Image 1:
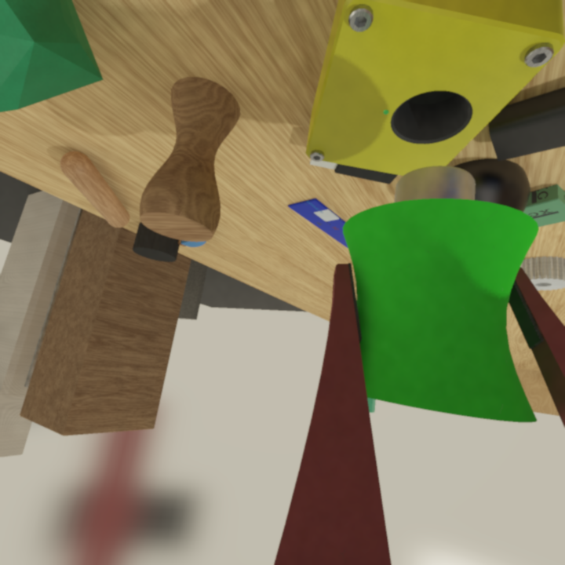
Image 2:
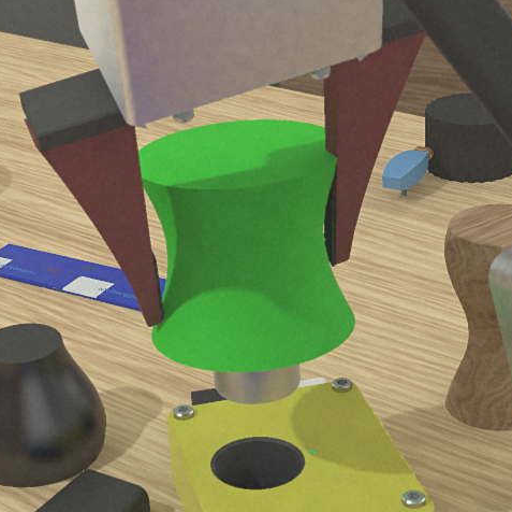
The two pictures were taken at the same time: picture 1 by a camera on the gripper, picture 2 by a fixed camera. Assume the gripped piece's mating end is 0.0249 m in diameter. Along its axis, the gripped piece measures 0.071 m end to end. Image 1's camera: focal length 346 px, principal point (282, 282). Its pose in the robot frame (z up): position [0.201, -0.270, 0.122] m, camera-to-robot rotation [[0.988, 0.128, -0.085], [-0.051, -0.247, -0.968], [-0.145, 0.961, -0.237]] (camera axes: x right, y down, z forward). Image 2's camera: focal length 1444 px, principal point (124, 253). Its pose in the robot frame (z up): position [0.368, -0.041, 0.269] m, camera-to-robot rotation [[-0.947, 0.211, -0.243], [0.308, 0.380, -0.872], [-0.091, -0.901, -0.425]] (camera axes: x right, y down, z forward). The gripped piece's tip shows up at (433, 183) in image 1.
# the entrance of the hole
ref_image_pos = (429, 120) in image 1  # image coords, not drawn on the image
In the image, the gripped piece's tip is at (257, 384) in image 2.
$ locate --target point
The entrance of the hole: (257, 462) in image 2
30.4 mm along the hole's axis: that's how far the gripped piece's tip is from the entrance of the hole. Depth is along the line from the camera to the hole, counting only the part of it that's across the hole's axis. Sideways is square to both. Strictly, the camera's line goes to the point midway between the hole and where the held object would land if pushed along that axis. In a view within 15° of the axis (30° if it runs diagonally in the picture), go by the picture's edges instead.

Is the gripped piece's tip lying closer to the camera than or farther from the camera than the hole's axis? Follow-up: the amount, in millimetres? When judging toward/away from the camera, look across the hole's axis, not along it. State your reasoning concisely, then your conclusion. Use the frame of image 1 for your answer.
Image 1: tip at (433, 183), hole at (429, 120)
Image 2: tip at (257, 384), hole at (257, 462)
Let g be the gap along the axis, d the offset away from image 1's camera, and s the offset to the right in image 1
s ≈ 2.4 mm
In image 1 it looks 20.1 mm out along the axis: 0.77 g + 0.63 d - 0.01 s = 20.1
In image 2 it looks 1.5 mm across the axis (right is positive): -0.63 d - 0.78 s = 1.5
Solving: g = 30.5 mm, d = -5.4 mm
Answer: 5.4 mm closer
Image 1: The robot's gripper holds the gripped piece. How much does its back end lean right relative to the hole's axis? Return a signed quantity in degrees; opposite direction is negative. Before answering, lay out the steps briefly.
Tip at (433, 183)
50 mm back along its center line: (424, 329)
If it were straight, that would be at (427, 328)
The difference has a component of 2.9 px left
At about 3.48 px/mm, that's 2.9 / 3.48 = 0.8 mm
Its back end leans asin(0.8 / 50) = 1° that way, so its tip points right
Answer: -1
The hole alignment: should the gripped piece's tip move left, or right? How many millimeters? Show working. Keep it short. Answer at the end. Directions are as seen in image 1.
Tip at (433, 183), hole at (429, 120)
Gap along the axis ≈ 30.4 mm
Pushed straight in, it lands at (437, 109)
Its miss has a component of 7.1 px right
Scale that way ≈ 2.96 px/mm
Offset = 7.1 / 2.96 = 2.4 mm
Answer: 2.4 mm left
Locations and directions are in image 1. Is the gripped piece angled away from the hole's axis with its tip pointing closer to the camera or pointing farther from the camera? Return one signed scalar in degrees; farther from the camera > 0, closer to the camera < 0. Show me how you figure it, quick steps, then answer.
If it were straight, the gripped piece would be seen about 59° from end-on
It's seen about 63° from end-on
Its back end leans 63 - 59 = 4° farther from the camera, so its tip points closer to the camera
Answer: -4
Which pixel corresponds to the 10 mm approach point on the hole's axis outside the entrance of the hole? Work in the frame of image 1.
(428, 142)
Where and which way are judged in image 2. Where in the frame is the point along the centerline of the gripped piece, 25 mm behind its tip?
(250, 305)
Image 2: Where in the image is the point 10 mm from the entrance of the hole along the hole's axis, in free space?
(255, 434)
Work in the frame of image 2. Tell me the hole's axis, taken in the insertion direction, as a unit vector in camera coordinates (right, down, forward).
[0.09, 0.90, 0.42]
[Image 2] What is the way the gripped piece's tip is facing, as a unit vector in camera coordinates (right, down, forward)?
[0.11, 0.92, 0.37]
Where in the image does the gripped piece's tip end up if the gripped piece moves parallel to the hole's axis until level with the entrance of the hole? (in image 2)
(263, 472)
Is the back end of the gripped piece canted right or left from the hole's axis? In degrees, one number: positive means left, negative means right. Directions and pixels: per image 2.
+1
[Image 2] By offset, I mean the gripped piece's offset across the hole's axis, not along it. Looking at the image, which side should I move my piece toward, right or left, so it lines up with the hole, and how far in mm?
Left, 1.5 mm
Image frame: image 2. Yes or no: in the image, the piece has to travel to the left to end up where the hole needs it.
Yes
